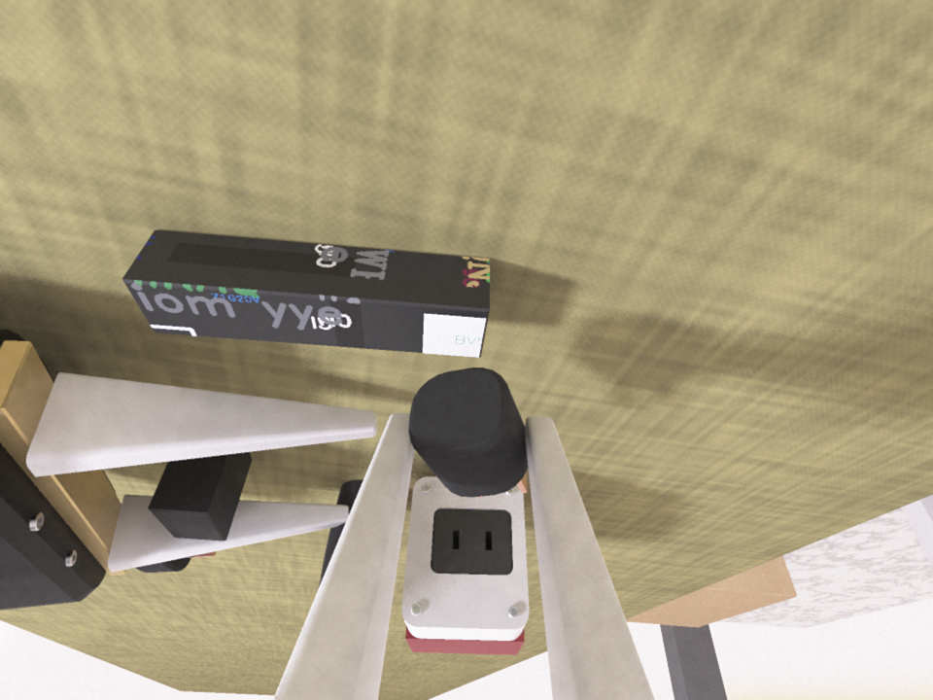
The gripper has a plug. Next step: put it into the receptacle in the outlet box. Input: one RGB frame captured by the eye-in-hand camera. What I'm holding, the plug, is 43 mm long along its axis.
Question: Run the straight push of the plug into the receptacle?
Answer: No. Tilt the plug's back end 17° right, pivoting on its tip. Move the plug 8 mm left and 4 mm away from the camera. Then slide it straight in.
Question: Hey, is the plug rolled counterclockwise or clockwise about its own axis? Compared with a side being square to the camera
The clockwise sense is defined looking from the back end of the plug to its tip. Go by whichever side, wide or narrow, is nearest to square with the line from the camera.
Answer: clockwise
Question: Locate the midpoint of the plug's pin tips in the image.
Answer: [502, 484]
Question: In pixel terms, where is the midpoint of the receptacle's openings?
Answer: [472, 540]
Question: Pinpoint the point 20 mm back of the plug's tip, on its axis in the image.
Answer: [483, 453]
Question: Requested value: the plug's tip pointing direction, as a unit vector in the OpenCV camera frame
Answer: [0.29, 0.60, 0.74]
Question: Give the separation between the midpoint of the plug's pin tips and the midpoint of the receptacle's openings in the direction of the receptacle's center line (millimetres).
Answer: 64
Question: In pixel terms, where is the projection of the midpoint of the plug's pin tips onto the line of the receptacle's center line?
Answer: [474, 467]
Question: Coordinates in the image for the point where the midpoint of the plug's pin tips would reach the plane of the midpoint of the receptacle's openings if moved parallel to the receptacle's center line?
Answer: [492, 554]
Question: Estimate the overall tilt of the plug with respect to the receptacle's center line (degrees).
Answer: 17
